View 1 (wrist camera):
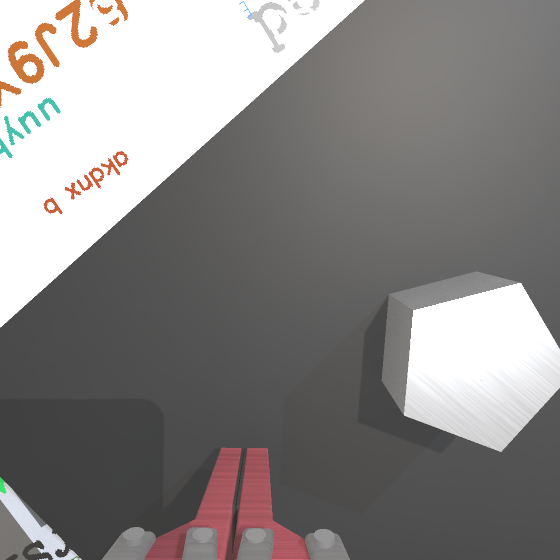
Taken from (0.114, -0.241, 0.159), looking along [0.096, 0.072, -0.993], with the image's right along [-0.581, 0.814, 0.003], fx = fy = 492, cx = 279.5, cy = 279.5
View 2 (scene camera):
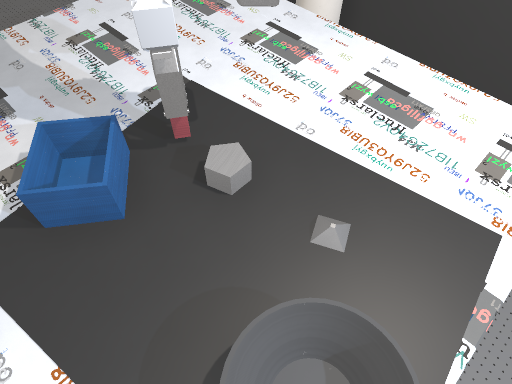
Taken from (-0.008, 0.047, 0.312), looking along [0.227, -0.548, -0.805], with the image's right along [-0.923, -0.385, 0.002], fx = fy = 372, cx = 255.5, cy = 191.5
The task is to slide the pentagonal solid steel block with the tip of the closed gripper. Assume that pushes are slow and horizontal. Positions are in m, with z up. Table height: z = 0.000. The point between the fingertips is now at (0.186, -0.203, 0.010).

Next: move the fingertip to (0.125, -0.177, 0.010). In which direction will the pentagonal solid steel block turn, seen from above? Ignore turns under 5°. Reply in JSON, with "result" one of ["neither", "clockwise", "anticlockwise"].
{"result": "neither"}

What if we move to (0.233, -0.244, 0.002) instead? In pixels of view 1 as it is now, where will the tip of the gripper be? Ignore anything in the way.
(68, 502)
